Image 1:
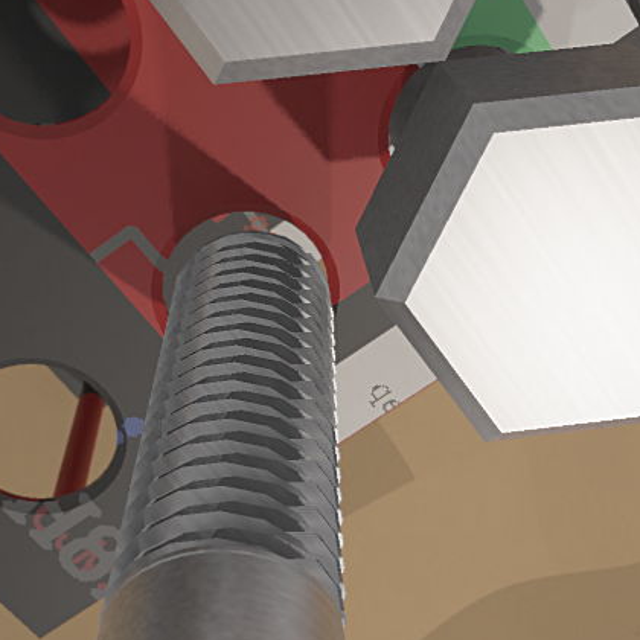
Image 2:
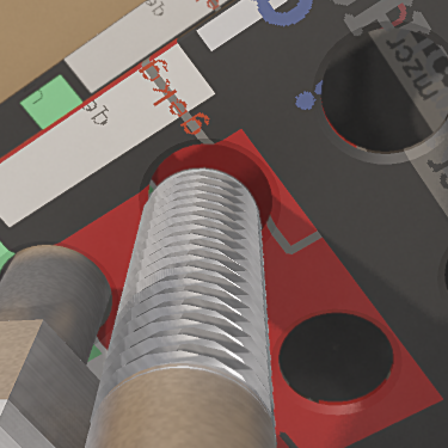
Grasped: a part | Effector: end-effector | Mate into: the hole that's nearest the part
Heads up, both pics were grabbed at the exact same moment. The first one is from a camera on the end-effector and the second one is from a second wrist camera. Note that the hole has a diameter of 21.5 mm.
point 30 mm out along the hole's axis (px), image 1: [248, 404]
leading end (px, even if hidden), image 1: [253, 298]
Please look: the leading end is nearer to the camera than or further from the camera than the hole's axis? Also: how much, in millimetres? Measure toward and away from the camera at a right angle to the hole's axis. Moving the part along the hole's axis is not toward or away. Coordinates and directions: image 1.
1.0 mm nearer
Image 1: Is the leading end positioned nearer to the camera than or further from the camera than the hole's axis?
nearer
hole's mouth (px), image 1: [246, 293]
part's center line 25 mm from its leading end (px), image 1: [243, 411]
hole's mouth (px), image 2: [209, 203]
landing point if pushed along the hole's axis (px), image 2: [204, 208]
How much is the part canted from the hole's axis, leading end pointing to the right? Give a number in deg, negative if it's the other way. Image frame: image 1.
3
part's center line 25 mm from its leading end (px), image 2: [195, 293]
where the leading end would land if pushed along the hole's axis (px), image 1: [253, 285]
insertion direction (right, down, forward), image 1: [-0.09, -0.41, 0.91]
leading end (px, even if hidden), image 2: [201, 220]
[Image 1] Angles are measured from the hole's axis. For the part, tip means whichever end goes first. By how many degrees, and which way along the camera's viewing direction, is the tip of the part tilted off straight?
5° toward the camera
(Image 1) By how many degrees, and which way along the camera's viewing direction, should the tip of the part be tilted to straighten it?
5° away from the camera
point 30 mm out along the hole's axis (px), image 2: [190, 303]
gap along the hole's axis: 4.3 mm
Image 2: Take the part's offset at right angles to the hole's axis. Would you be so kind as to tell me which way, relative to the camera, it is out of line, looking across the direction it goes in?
Away from the camera
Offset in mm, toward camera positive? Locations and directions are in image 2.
-1.2 mm
